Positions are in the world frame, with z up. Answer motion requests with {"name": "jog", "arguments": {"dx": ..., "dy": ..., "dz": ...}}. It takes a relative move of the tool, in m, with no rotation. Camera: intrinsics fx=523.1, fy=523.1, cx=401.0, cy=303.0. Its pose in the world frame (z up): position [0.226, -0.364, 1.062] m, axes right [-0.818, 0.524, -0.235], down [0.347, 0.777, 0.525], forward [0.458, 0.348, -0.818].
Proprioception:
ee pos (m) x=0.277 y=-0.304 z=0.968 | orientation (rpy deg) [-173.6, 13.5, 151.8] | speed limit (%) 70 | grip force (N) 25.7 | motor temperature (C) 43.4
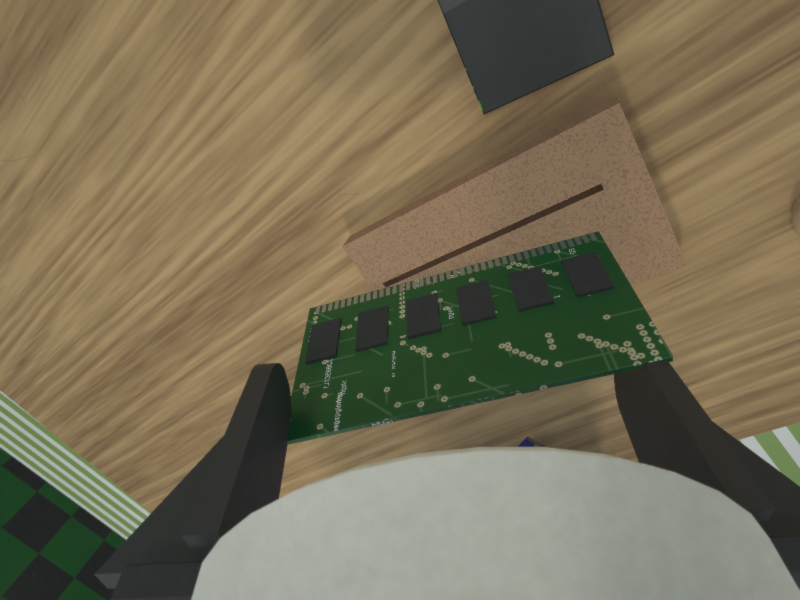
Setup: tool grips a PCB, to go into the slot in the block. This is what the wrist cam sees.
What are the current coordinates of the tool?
x=0.277 y=-0.304 z=0.968
